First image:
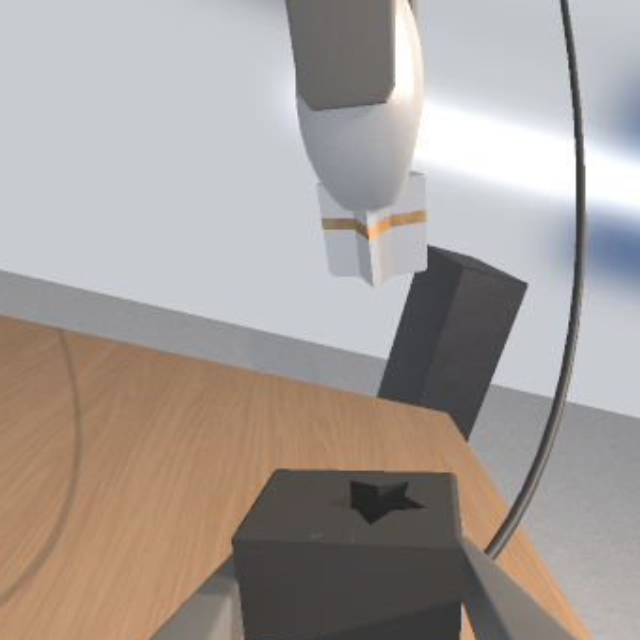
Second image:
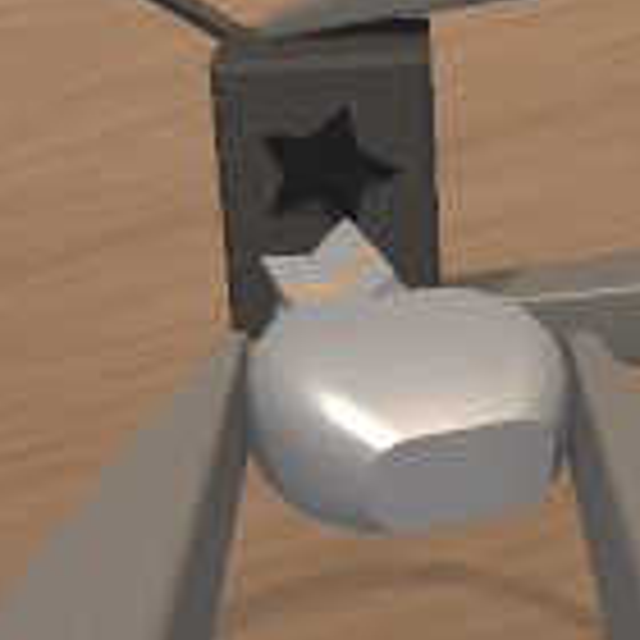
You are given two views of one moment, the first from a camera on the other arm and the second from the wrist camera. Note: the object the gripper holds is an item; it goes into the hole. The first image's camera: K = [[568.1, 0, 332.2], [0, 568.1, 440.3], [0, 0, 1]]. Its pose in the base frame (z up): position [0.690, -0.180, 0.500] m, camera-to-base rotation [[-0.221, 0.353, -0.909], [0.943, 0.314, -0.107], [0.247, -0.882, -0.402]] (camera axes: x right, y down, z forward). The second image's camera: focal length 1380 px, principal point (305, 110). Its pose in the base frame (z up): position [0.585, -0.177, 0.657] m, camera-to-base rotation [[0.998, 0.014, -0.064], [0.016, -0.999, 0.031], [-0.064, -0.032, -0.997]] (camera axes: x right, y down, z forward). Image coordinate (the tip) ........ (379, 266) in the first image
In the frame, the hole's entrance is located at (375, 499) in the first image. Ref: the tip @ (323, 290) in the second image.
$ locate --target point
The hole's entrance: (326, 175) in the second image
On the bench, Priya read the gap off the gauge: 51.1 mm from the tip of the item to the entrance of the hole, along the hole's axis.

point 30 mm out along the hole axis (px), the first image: (372, 370)
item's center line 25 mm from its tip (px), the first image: (367, 122)
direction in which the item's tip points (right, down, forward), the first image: [0.14, 0.76, 0.64]
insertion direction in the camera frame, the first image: [0.05, 0.94, 0.35]
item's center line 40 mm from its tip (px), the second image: (447, 454)
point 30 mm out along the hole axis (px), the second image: (315, 244)
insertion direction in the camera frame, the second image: [0.07, -0.27, 0.96]
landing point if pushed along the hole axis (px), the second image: (340, 161)
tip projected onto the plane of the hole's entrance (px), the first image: (384, 503)
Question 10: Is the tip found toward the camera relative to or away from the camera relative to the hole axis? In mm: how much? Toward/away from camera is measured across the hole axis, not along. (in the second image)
toward, 2.5 mm
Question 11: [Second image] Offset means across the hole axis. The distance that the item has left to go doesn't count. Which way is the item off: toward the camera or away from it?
Toward the camera, 2.5 mm.
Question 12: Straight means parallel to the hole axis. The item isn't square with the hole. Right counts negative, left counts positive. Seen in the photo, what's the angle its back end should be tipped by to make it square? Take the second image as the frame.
20°
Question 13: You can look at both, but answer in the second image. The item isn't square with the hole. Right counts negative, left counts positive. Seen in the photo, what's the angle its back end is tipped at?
-20°
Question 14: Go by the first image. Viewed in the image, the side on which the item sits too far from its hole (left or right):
Right
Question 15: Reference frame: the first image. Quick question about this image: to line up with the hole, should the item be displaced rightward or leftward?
It should be displaced leftward.
